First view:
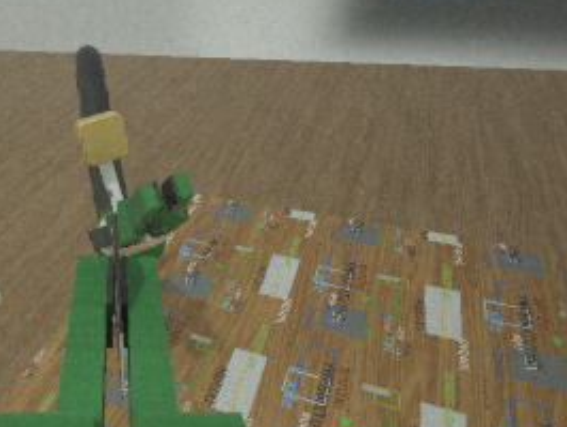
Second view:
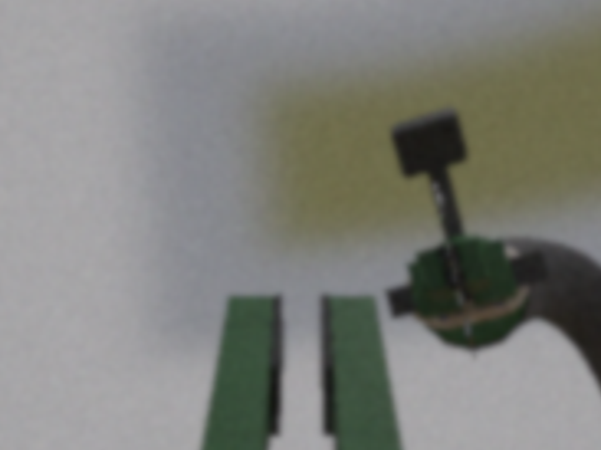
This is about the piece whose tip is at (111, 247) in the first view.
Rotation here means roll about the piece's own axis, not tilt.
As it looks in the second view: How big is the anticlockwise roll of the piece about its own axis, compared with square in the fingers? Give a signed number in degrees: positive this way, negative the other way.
-3
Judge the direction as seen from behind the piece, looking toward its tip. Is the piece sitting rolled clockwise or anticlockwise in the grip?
Anticlockwise
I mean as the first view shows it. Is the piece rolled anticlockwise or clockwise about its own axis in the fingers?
Anticlockwise
